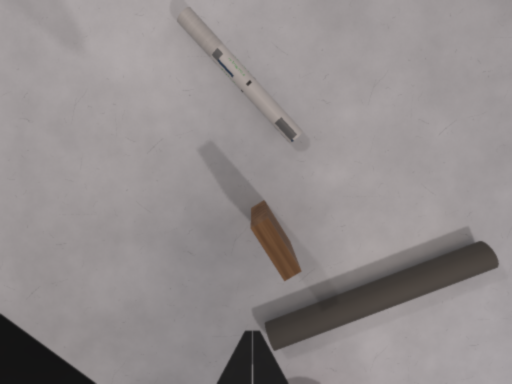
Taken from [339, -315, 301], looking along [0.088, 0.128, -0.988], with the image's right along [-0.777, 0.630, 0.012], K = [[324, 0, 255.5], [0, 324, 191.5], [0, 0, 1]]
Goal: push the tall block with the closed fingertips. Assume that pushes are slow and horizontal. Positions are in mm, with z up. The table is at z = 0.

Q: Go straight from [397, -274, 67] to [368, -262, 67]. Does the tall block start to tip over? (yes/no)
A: yes

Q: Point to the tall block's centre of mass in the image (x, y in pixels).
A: [273, 235]
